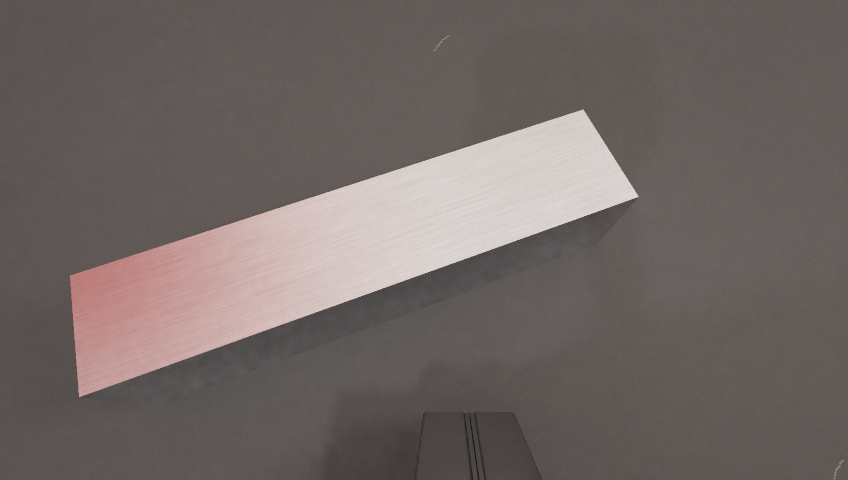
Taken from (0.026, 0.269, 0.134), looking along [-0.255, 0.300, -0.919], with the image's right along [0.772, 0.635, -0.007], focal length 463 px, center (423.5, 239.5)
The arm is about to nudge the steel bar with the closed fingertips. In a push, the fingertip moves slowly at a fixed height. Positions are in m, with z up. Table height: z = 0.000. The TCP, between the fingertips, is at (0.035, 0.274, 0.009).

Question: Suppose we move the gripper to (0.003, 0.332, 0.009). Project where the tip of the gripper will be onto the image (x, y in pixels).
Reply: (500, 211)

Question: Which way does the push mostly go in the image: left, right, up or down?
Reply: up

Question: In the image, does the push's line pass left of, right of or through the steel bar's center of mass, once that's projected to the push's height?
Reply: Right of it

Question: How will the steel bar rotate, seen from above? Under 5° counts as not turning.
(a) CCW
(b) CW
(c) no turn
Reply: a
